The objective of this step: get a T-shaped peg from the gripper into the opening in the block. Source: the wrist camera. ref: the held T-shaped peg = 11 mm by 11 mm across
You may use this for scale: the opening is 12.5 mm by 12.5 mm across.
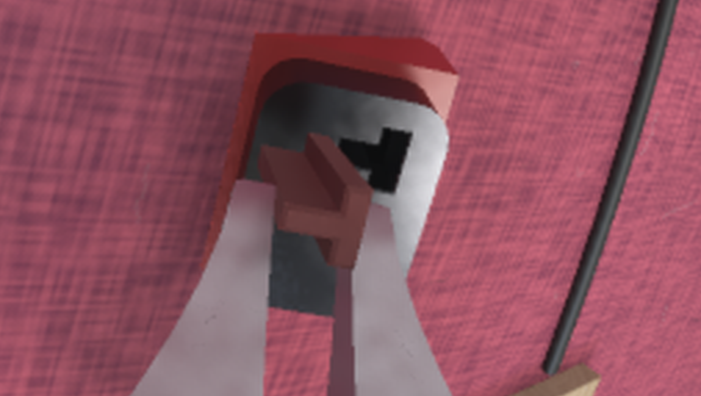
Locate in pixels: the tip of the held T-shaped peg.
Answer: [290, 160]
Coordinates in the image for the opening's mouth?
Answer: [370, 158]
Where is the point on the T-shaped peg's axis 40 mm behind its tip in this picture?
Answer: [321, 220]
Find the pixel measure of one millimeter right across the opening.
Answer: 5.3
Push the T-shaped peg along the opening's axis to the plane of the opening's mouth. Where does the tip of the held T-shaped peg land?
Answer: [286, 135]
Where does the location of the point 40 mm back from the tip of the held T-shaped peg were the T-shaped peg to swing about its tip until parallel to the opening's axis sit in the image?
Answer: [306, 278]
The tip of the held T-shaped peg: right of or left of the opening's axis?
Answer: Left
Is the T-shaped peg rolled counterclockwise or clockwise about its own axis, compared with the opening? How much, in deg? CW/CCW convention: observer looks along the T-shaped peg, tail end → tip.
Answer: 0°
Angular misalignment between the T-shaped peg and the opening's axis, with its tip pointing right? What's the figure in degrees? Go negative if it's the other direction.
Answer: -5
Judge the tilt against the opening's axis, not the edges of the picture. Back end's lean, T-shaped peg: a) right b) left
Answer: a
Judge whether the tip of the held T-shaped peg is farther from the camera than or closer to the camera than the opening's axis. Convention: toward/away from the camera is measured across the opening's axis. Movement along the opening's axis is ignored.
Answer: Closer
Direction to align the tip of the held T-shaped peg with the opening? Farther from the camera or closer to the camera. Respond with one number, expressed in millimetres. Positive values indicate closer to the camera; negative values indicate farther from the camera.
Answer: -8.5
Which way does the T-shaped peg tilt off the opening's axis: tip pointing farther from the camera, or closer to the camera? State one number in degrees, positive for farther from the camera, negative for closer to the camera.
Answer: 11
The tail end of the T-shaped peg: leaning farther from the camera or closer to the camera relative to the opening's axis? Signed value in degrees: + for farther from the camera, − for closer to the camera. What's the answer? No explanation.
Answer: -11
